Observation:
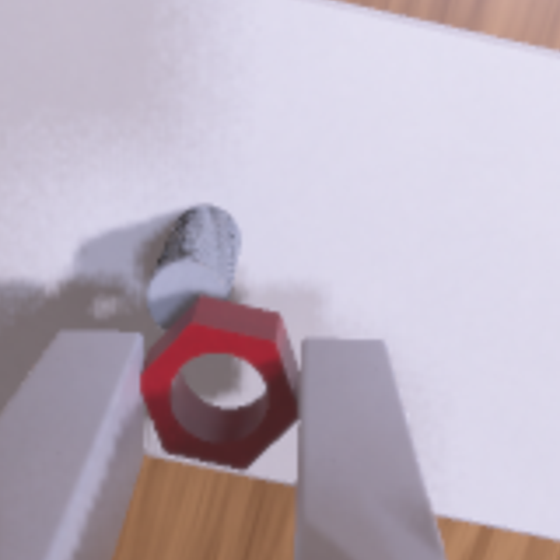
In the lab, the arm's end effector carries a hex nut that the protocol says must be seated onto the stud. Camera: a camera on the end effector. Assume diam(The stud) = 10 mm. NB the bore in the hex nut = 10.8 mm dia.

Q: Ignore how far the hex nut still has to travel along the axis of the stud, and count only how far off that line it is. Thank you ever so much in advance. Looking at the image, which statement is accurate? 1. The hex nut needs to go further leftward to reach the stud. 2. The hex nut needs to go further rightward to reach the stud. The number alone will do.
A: 1

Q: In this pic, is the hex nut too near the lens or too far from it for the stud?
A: Too far

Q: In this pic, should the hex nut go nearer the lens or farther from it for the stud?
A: Nearer
